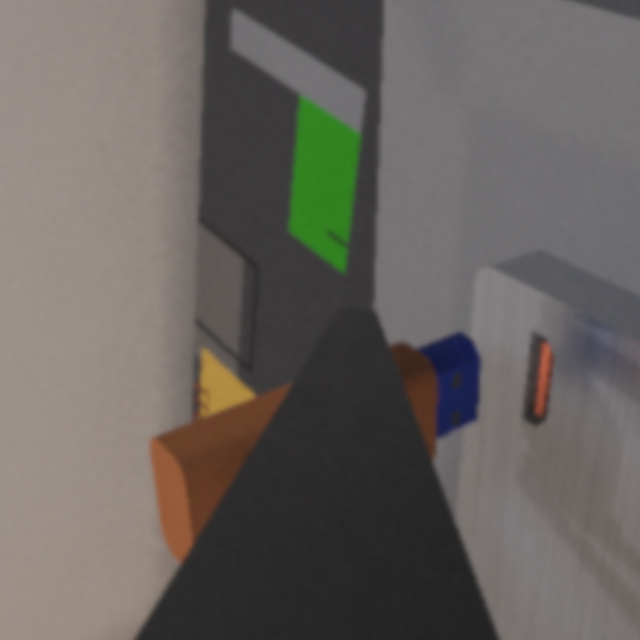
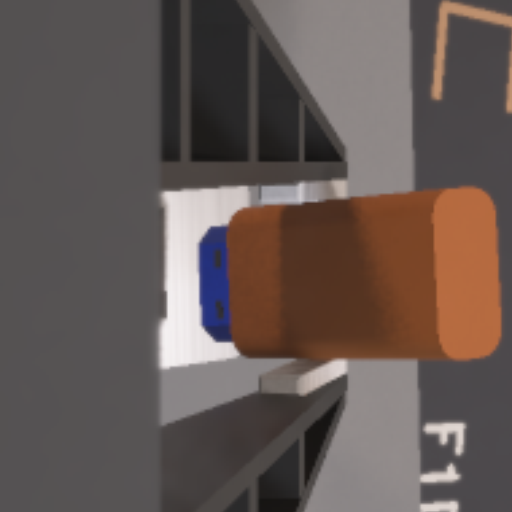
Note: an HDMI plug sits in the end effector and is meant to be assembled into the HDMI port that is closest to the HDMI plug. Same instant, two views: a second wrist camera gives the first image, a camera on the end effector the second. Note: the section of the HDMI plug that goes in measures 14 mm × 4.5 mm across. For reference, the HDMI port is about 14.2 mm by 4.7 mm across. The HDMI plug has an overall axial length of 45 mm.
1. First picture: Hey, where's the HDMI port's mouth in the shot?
(538, 382)
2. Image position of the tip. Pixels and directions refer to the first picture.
(470, 381)
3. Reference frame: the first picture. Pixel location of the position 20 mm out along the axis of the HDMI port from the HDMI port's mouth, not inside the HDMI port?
(430, 425)
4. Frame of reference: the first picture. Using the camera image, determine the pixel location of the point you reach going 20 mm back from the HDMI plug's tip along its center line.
(349, 433)
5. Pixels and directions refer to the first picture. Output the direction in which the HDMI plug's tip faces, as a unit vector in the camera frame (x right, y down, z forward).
[0.80, -0.34, 0.49]
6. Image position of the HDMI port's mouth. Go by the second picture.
(148, 264)
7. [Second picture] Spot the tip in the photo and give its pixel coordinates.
(214, 283)
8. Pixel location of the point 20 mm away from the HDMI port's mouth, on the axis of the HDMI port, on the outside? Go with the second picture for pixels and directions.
(235, 272)
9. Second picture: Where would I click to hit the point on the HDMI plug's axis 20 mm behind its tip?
(316, 279)
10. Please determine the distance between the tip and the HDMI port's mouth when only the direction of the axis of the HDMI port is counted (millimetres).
10.4
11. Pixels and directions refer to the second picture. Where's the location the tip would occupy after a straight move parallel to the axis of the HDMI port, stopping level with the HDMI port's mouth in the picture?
(170, 279)
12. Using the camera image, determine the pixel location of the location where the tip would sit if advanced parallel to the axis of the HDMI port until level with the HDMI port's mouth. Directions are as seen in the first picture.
(525, 360)
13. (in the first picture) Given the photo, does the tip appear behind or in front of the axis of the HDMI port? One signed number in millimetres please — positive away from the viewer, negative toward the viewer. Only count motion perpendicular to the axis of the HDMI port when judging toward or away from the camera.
1.0
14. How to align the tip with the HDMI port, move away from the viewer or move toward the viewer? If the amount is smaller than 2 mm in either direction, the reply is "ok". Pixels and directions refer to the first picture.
ok
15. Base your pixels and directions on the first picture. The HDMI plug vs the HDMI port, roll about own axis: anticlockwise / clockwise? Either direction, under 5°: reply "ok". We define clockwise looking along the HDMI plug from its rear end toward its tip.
ok
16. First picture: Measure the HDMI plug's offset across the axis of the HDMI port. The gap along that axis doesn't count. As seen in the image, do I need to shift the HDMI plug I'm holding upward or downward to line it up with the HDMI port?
downward
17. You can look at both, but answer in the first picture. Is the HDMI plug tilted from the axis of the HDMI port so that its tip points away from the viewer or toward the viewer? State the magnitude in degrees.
5.0° toward
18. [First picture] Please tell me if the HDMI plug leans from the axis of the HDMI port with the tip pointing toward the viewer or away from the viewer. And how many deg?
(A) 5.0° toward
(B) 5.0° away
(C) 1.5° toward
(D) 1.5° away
A
